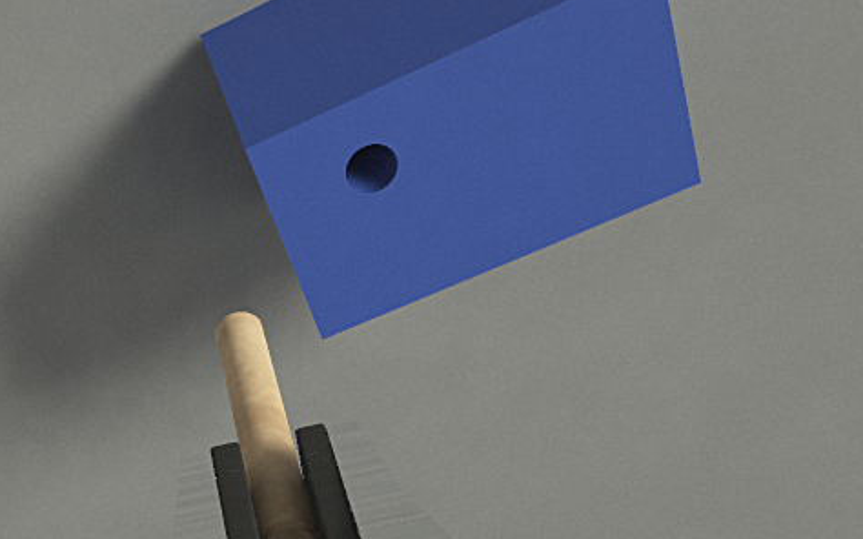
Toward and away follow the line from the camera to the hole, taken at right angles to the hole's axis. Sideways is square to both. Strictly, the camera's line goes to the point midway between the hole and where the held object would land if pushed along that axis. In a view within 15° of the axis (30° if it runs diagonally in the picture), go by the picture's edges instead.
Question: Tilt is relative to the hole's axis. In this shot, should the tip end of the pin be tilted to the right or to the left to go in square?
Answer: It should be tilted to the left.

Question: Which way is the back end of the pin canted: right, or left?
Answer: It's canted left.

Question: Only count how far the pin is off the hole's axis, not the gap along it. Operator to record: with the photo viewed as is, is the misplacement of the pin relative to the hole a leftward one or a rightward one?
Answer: Leftward

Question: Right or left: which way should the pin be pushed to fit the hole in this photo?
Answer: It should be pushed to the right.

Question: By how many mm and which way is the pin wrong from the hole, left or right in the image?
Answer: 18.3 mm left

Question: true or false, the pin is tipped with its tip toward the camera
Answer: true

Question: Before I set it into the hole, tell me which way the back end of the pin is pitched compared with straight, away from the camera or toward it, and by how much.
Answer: Away from the camera by 2°

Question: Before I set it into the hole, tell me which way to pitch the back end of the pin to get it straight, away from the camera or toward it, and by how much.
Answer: Toward the camera by 2°

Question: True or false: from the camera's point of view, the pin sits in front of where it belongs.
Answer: False
